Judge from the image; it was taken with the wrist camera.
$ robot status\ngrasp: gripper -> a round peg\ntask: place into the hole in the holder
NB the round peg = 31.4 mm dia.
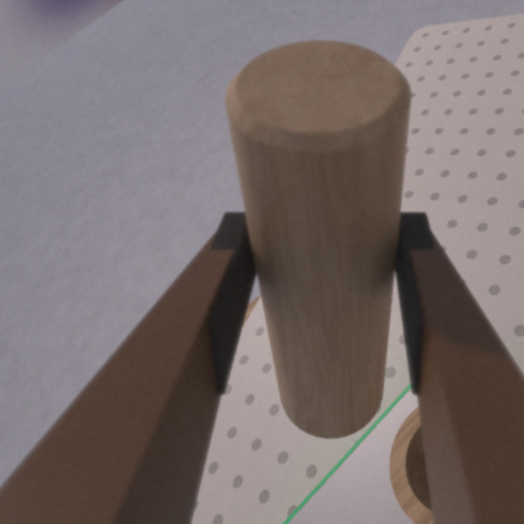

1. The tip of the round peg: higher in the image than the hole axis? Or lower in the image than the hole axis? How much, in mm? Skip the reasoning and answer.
9.8 mm higher

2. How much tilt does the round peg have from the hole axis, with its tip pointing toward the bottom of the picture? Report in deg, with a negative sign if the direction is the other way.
1

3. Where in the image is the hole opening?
[451, 460]

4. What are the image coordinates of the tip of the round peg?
[331, 389]

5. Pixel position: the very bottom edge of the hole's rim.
[458, 515]

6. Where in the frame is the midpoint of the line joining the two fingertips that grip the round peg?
[325, 241]

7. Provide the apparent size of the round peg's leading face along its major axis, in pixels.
90

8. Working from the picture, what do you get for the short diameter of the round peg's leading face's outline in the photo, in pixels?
85

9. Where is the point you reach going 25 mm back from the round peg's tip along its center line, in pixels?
[329, 346]

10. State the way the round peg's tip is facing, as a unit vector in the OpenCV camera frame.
[0.00, 0.72, 0.70]

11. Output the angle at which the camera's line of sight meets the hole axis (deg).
24

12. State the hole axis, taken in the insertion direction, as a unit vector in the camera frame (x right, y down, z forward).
[0.43, 0.63, 0.64]

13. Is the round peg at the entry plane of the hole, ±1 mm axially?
no

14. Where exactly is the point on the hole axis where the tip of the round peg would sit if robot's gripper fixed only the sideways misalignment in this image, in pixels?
[400, 408]

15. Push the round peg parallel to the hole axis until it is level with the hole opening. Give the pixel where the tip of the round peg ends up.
[389, 440]

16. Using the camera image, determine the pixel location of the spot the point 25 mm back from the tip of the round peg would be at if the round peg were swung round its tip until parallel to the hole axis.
[291, 352]
